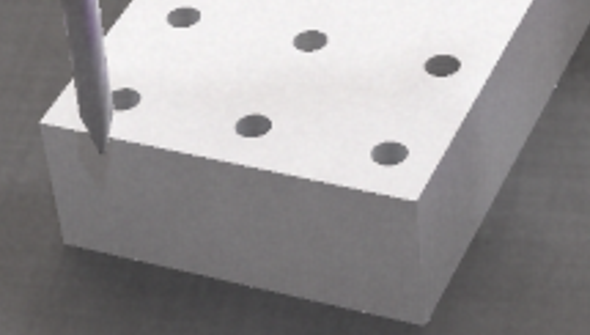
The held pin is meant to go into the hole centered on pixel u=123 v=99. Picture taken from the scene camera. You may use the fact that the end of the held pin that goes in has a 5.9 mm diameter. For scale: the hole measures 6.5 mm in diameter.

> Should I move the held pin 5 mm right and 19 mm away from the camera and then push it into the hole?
Yes. It's already straight, so go ahead.
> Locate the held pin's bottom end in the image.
(102, 154)
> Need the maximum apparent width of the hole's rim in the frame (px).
37 px
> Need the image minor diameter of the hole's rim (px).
22 px
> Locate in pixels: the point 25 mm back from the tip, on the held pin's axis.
(84, 33)
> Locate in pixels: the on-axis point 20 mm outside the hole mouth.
(107, 8)
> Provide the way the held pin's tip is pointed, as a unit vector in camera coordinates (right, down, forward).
[0.08, 0.76, 0.65]
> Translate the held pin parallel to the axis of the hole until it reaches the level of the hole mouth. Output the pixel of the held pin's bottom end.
(106, 172)
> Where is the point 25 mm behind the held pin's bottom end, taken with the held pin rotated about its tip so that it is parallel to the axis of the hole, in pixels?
(81, 35)
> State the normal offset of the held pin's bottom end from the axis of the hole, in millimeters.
20 mm
